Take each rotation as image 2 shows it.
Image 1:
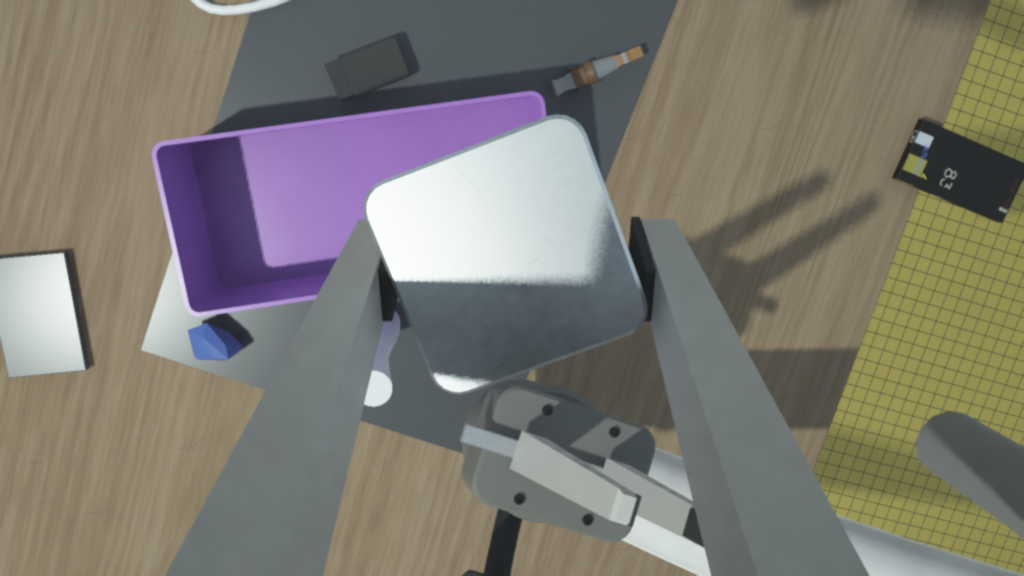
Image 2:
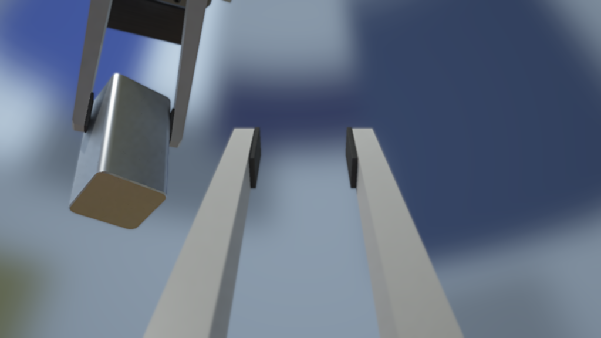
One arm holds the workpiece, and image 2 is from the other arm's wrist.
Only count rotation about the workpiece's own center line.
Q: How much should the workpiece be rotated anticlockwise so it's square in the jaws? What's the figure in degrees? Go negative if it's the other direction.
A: 21.0
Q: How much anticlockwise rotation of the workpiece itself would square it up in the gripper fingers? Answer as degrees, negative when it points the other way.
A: 21.0
